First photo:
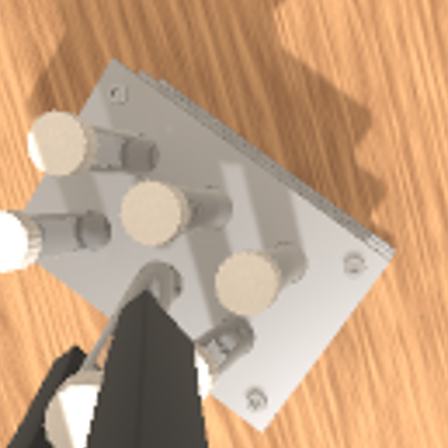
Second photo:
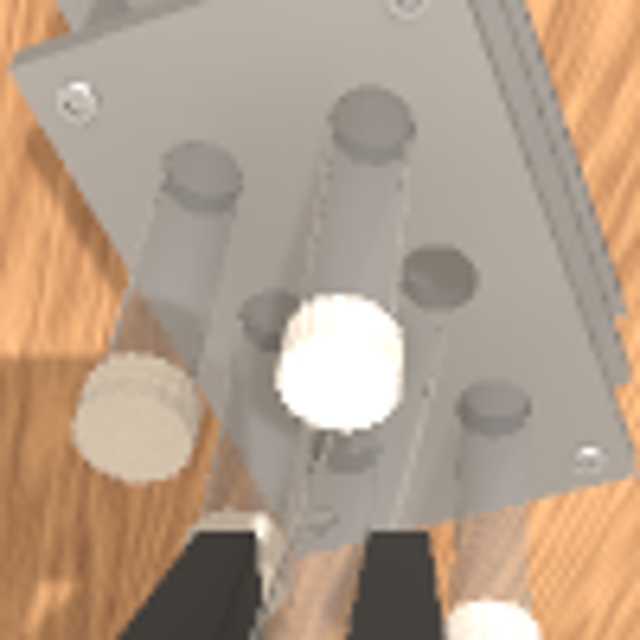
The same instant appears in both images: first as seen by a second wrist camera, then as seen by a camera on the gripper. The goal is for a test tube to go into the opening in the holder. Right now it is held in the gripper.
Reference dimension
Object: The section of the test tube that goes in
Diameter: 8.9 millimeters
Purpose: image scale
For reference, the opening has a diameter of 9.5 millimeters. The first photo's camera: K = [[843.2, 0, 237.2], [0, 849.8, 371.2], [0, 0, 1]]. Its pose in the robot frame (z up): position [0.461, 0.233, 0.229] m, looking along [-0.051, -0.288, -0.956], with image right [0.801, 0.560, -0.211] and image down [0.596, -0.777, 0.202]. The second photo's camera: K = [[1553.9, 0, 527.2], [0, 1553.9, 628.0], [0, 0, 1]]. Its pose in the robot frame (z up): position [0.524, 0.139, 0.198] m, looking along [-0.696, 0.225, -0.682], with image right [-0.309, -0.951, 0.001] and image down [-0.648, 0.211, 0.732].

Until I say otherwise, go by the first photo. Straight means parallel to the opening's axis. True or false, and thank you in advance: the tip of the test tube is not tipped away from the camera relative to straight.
False

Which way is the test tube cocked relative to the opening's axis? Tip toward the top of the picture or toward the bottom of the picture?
Up

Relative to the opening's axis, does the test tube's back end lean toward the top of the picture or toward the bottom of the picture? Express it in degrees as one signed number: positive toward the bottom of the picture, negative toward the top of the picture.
10

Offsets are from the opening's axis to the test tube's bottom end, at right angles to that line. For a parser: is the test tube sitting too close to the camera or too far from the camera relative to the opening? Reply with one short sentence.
It is too close to the camera.

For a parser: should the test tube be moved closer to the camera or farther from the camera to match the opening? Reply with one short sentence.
It should be moved farther from the camera.
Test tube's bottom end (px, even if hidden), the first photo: (157, 280)
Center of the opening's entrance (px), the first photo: (163, 283)
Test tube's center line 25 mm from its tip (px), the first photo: (143, 309)
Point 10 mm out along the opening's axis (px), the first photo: (150, 288)
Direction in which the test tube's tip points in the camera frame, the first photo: [0.02, -0.33, 0.94]
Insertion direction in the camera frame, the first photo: [0.21, -0.20, 0.96]
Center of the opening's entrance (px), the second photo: (438, 278)
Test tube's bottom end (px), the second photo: (407, 340)
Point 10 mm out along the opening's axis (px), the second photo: (434, 329)
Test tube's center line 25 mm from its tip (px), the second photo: (373, 442)
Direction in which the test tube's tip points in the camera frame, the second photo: [0.07, -0.57, 0.82]
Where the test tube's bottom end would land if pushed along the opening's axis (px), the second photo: (412, 280)
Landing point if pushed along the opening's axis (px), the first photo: (172, 274)
